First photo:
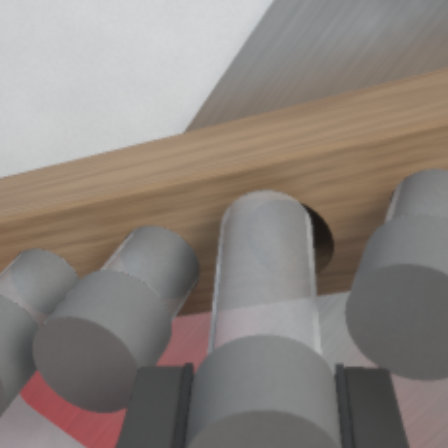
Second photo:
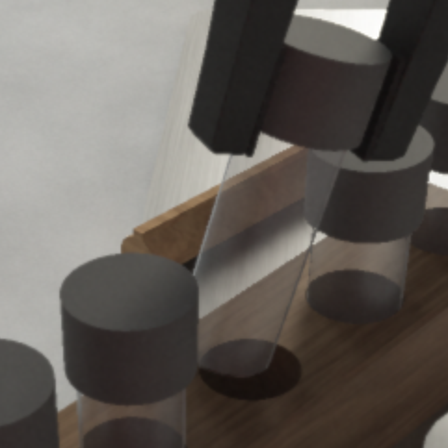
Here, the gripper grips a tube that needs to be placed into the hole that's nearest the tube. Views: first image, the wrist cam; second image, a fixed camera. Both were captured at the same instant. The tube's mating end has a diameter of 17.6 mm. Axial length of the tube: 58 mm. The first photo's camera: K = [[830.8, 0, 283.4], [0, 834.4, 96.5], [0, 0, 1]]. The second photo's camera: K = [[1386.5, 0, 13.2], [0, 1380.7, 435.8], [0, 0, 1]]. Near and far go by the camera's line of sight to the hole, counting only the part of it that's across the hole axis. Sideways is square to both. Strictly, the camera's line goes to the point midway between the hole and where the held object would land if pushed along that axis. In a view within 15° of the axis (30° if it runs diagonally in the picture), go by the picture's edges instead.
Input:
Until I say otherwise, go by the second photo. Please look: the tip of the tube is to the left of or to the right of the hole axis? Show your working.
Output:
Tip at (220, 353), hole at (250, 368)
Gap along the axis ≈ 2.4 mm
Pushed straight in, it lands at (220, 363)
Its miss has a component of 30.2 px to the left
Scale that way ≈ 5.66 px/mm
Offset = 30.2 / 5.66 = 5.3 mm
=> Left
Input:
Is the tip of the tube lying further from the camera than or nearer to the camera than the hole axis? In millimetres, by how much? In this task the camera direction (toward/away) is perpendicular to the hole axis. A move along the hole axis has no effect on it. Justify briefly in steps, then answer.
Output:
The second photo: tip at (220, 353), hole at (250, 368)
The first photo: tip at (266, 227), hole at (289, 239)
Let g be the gap along the axis, d the offset away from the second photo's camera, and s the offset to the right in the second photo
s ≈ -5.3 mm
In the second photo it looks 2.6 mm out along the axis: 0.79 g + 0.61 d + 0.01 s = 2.6
In the first photo it looks -0.1 mm out along the axis: 0.59 g - 0.8 d + 0.11 s = -0.1
Solving: g = 2.4 mm, d = 1.2 mm
=> Further, 1.2 mm
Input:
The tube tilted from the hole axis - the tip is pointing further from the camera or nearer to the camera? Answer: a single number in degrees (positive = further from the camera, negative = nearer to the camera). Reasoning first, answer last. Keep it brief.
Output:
If it were straight, the tube would be seen about 53° from end-on
It's seen about 62° from end-on
Its back end leans 62 - 53 = 9° further from the camera, so its tip points nearer to the camera
=> -9
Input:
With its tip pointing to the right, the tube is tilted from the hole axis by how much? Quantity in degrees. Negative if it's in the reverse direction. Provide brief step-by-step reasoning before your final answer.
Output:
Tip at (220, 353)
50 mm back along its center line: (309, 87)
If it were straight, that would be at (228, 95)
The difference has a component of 80.8 px to the right
At about 6.47 px/mm, that's 80.8 / 6.47 = 12.5 mm
Its back end leans asin(12.5 / 50) = 14° that way, so its tip points to the left
=> -14
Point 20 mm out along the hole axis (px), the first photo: (258, 300)
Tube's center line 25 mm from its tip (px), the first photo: (265, 309)
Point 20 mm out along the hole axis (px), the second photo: (254, 275)
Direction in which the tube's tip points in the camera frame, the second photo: [-0.20, 0.81, 0.55]
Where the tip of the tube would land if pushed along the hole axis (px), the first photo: (269, 220)
